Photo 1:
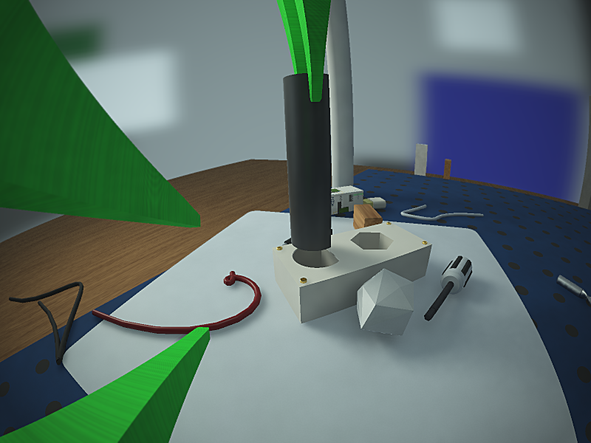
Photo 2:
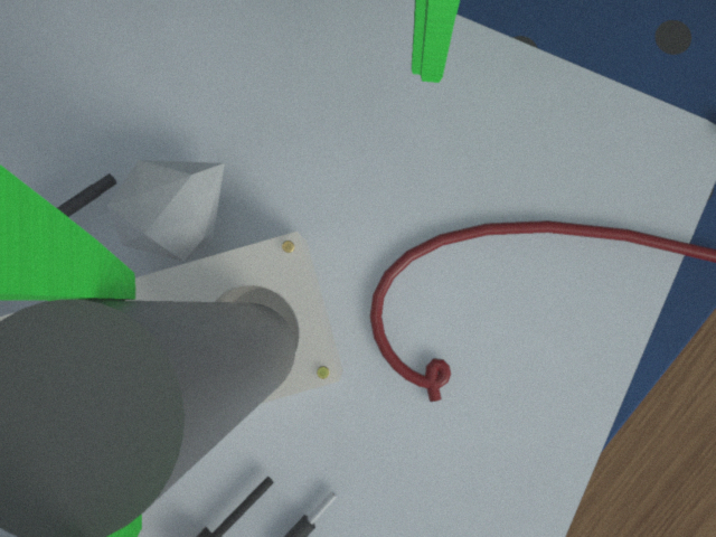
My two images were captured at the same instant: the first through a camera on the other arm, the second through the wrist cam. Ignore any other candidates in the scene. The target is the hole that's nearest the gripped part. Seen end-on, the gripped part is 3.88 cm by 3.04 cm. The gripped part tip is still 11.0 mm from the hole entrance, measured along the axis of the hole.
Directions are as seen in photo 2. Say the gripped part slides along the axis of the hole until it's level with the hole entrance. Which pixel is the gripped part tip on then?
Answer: (253, 348)
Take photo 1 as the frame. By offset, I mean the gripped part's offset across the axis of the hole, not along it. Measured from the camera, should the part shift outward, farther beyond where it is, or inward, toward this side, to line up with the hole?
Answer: Inward
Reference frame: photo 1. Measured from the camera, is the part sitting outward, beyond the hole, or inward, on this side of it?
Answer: Outward
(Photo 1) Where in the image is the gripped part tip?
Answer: (313, 240)
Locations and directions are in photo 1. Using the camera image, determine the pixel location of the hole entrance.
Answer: (316, 254)
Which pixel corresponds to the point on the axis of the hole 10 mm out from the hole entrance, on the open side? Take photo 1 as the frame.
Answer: (316, 244)
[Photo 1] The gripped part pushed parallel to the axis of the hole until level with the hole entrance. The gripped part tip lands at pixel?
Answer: (313, 251)
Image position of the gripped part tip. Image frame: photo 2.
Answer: (248, 350)
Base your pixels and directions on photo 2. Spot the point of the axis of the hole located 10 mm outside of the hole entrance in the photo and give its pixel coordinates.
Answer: (244, 335)
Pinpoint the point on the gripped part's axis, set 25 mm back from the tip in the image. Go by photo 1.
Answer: (313, 213)
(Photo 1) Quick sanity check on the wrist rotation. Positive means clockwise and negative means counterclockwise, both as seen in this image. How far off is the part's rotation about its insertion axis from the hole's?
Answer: 13°
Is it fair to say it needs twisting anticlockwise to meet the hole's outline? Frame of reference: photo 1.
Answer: Yes
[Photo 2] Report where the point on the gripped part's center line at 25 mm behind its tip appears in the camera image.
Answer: (233, 356)
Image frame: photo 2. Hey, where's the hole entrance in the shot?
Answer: (249, 334)
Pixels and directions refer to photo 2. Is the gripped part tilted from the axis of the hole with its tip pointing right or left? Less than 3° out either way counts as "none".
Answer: none
